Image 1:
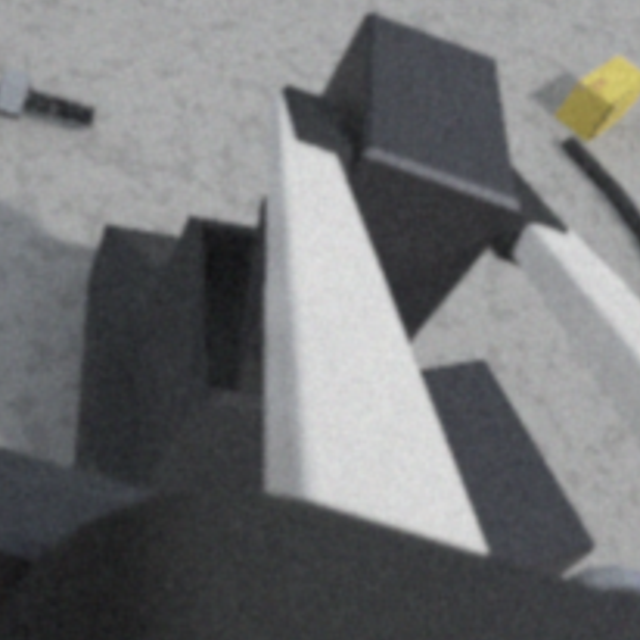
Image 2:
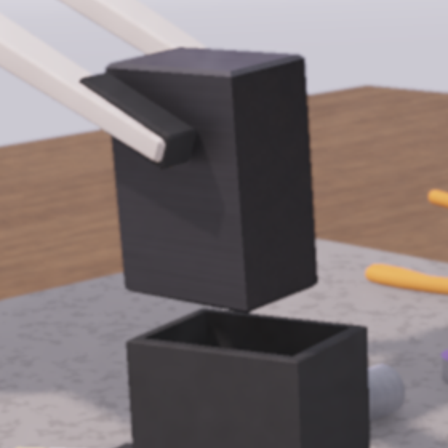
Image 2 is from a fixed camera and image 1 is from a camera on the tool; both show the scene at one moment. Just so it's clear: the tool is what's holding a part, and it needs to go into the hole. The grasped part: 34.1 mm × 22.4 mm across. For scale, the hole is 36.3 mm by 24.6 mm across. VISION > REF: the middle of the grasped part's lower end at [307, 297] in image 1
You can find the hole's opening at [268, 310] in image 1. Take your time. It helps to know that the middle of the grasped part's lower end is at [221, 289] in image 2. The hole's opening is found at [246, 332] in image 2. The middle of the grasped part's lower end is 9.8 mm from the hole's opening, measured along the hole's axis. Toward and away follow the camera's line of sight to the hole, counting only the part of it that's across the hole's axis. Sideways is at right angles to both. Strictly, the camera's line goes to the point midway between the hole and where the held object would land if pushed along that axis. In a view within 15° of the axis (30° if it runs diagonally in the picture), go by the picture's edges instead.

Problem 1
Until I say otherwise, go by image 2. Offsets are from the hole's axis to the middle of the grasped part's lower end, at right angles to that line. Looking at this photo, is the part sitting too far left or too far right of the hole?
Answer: It's sitting too far left.
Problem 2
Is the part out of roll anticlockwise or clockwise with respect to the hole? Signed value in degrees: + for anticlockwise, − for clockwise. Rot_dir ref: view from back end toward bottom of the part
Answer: -10
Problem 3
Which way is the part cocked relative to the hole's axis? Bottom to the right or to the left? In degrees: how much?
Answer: 1° right
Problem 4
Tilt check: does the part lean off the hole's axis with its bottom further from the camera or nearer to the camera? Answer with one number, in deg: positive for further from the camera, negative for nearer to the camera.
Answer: 2
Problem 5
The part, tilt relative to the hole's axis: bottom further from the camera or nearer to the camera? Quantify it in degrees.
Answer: 2° further
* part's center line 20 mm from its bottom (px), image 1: [355, 224]
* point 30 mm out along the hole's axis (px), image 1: [327, 202]
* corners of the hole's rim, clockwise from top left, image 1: [202, 225], [319, 246], [343, 406], [206, 387]
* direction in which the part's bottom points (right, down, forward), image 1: [-0.32, 0.69, 0.65]
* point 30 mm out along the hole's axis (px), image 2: [240, 191]
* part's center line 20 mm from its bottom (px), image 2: [214, 195]
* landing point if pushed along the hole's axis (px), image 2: [223, 335]
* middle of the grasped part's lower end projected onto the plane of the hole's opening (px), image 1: [288, 329]
